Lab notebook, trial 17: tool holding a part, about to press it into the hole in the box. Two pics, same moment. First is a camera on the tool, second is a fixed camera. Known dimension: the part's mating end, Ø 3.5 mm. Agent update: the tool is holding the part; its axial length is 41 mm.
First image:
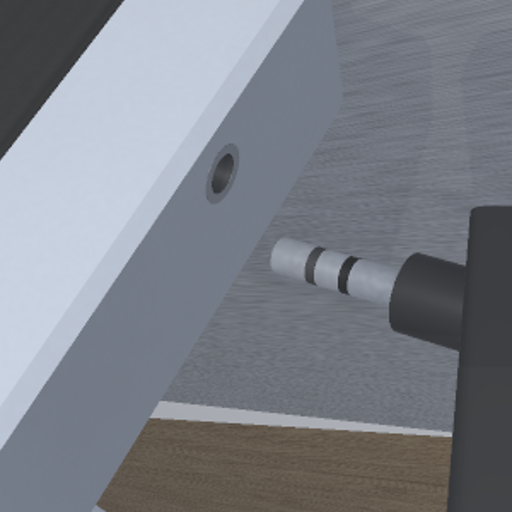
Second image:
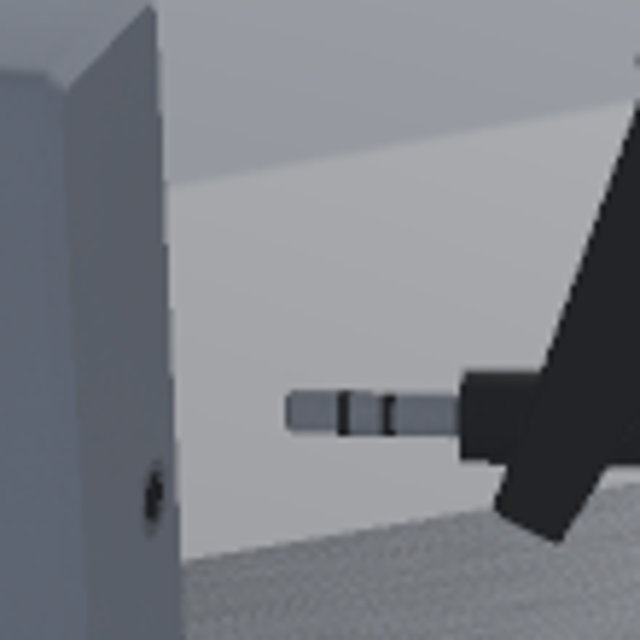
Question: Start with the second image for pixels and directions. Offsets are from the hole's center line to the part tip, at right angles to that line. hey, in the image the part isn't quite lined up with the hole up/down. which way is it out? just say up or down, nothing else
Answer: up
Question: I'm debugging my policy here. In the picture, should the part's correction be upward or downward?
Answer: Downward
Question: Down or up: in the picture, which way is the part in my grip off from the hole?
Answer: up
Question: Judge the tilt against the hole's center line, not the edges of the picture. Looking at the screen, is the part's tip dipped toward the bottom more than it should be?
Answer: Yes
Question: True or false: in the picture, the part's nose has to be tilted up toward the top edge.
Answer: True
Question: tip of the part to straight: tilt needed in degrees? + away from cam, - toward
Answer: +9.0°
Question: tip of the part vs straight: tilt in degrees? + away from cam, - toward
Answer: -9.0°
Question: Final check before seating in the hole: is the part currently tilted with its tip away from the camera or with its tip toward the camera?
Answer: It is tilted with its tip 9.0° toward the camera.
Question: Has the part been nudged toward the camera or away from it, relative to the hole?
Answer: Toward it
